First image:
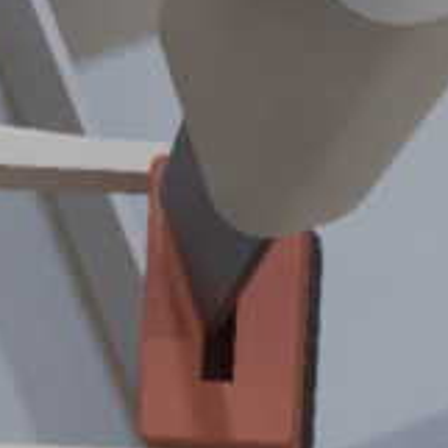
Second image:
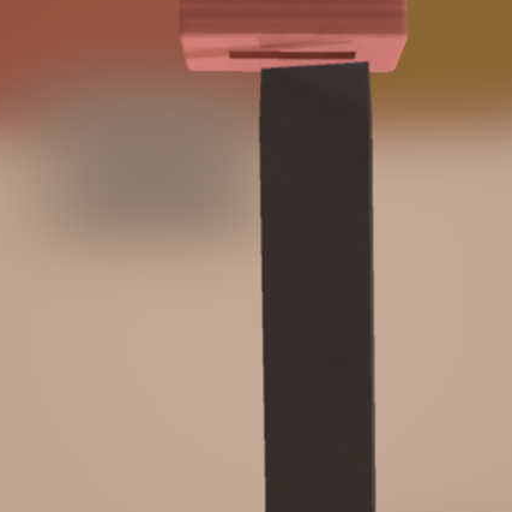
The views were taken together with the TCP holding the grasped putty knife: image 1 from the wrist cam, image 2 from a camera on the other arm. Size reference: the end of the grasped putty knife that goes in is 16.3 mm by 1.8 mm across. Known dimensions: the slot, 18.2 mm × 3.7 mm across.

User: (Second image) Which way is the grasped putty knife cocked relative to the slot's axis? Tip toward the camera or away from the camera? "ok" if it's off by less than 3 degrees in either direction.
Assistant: toward
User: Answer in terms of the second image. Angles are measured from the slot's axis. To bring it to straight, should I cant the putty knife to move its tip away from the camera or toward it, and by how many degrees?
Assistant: Tip away from the camera, 8.6°
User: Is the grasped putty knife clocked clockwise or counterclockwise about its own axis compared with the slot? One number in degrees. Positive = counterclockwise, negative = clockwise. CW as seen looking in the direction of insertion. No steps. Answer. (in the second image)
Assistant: 21.0
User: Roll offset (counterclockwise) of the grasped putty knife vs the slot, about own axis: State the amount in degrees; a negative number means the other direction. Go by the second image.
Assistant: 21.0
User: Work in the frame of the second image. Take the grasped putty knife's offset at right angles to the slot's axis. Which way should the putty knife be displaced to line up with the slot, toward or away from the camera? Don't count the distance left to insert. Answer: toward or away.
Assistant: away
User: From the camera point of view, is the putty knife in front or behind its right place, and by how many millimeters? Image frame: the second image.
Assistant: In front, 3.8 mm
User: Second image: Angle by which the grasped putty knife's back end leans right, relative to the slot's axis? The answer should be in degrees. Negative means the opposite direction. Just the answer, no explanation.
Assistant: 0.6
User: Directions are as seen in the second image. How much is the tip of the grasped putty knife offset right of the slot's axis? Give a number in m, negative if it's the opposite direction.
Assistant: 0.0031
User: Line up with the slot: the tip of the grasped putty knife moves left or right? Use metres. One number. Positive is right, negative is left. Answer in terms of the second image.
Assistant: -0.0031
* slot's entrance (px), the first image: (220, 299)
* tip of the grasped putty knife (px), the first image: (184, 266)
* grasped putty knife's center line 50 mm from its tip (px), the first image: (233, 163)
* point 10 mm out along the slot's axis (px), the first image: (216, 283)
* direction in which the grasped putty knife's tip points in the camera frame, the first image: [-0.14, 0.03, 0.99]
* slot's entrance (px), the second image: (292, 55)
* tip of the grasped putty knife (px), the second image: (314, 65)
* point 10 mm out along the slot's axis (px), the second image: (292, 123)
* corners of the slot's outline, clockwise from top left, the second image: (228, 51), (356, 51), (354, 59), (229, 58)
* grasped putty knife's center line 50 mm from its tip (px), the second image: (318, 418)
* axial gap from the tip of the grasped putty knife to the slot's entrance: 0.0026 m
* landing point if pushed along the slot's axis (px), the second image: (314, 47)
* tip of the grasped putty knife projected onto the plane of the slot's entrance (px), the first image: (186, 270)
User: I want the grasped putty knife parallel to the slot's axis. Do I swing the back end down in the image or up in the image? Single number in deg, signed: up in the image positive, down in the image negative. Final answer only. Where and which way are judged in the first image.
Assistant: -0.5
